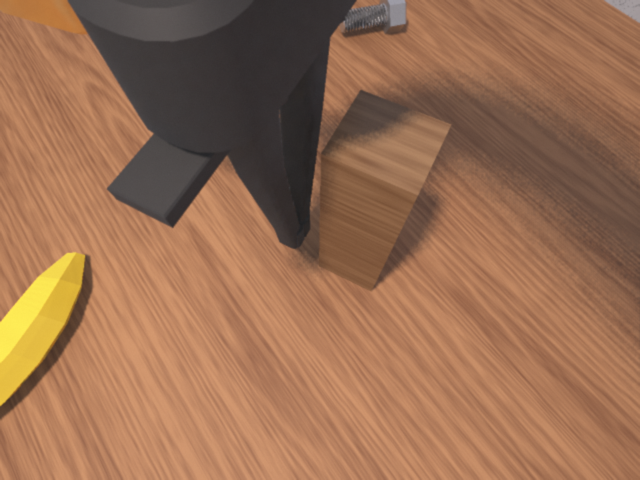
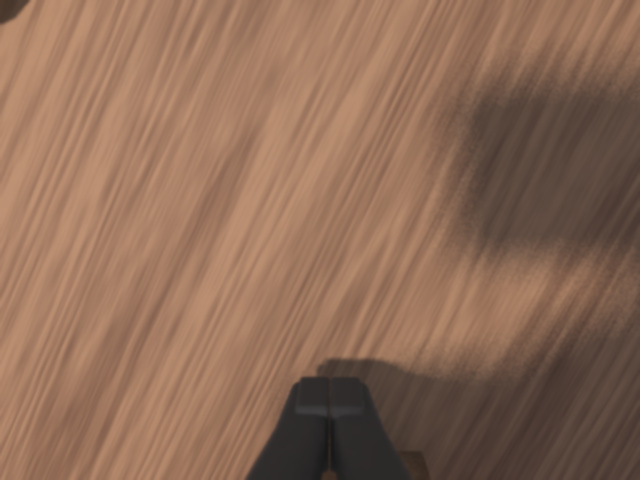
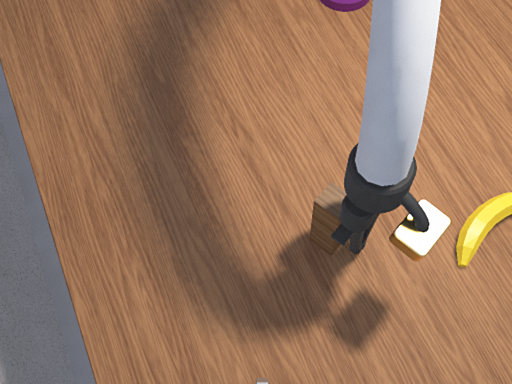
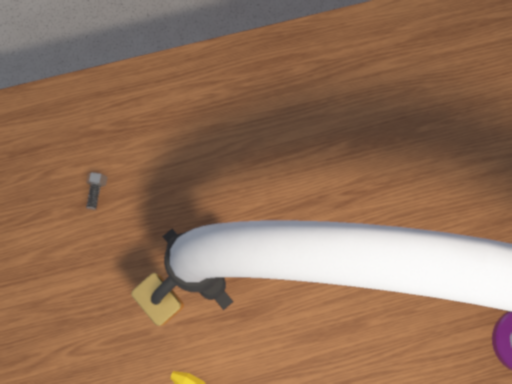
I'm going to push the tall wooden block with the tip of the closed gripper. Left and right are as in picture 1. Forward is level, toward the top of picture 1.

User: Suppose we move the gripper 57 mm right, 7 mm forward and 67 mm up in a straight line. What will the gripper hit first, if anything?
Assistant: The tall wooden block
